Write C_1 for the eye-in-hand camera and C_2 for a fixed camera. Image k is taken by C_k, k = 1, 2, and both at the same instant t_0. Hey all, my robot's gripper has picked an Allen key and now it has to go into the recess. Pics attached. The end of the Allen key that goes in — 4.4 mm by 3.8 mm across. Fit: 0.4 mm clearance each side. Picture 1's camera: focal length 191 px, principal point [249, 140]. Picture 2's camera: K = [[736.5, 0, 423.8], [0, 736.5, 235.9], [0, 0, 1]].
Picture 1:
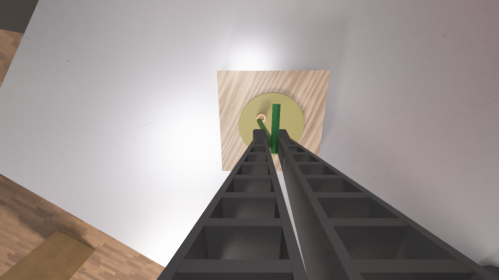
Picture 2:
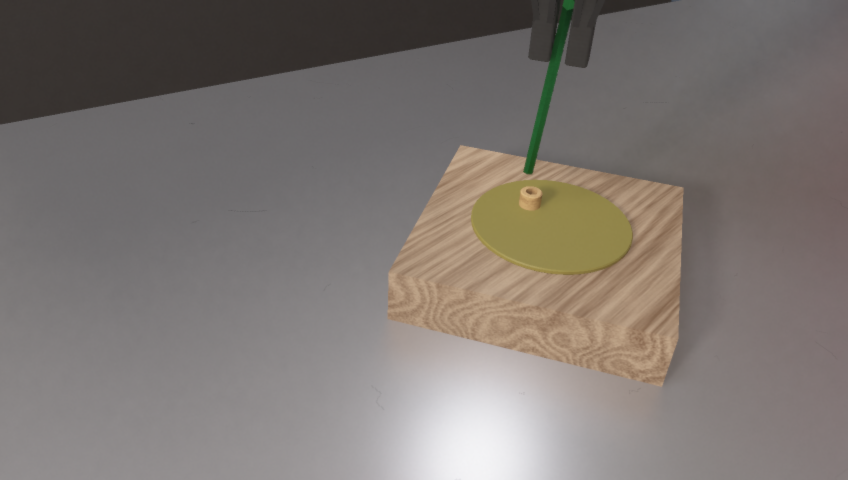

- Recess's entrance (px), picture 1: [261, 118]
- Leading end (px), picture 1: [258, 120]
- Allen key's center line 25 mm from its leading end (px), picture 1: [262, 127]
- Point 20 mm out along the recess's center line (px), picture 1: [262, 123]
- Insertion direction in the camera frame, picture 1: [0.00, -0.33, 0.94]
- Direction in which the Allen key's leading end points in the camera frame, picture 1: [-0.08, -0.32, 0.94]
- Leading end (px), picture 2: [528, 172]
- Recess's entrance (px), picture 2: [531, 191]
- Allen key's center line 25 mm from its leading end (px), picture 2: [541, 116]
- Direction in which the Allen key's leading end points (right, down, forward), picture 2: [-0.12, 0.80, 0.59]
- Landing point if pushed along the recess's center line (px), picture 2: [525, 190]
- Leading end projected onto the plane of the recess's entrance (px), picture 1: [258, 118]
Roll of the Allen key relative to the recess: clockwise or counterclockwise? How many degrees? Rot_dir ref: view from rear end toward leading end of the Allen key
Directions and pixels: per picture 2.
Can't tell exactly from this view: probably between 25° clockwise and 17° counterclockwise. I'd look again from closer, or from another side.
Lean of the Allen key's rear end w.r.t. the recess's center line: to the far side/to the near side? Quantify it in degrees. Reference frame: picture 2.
0°
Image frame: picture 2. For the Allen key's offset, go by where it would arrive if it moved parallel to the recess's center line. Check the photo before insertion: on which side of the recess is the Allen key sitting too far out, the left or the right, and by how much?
The left, 2.6 mm
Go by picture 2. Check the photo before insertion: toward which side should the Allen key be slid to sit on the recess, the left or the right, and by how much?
The right, 2.6 mm
